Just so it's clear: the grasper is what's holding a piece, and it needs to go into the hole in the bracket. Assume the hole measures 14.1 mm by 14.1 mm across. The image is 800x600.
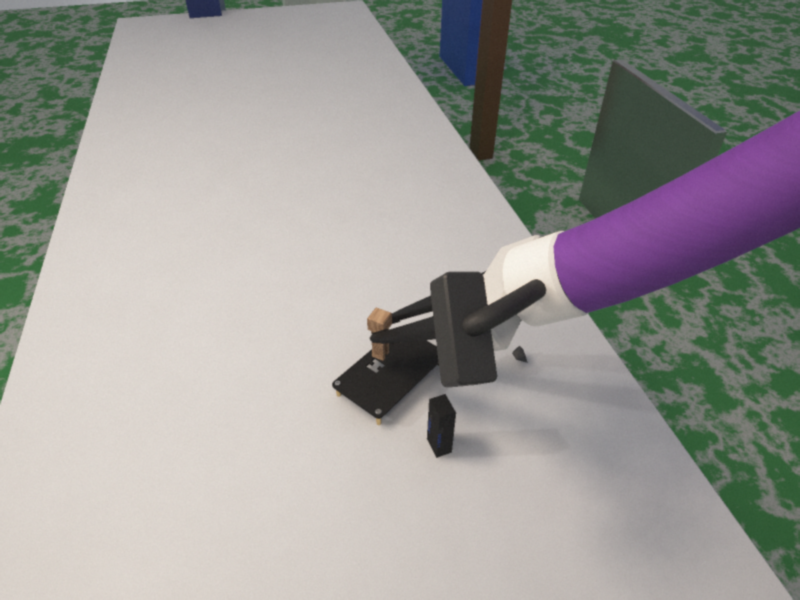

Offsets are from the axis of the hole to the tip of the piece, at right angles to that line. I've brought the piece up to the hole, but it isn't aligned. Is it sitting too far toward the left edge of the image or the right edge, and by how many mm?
The right edge, 5 mm

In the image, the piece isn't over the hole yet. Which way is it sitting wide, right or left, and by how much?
Right, 5 mm

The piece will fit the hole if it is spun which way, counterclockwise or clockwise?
clockwise

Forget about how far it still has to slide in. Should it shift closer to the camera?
No

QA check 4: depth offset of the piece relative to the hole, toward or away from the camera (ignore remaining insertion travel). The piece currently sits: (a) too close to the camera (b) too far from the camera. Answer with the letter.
a
